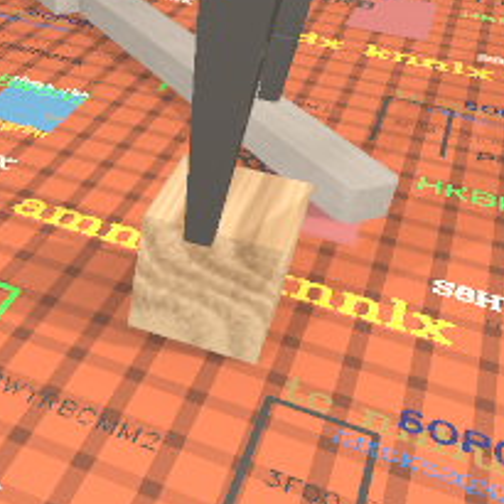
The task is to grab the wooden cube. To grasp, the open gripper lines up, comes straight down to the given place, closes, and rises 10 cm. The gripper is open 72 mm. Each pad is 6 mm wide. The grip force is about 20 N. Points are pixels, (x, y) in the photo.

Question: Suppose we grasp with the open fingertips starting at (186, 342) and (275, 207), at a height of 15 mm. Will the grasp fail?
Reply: No.
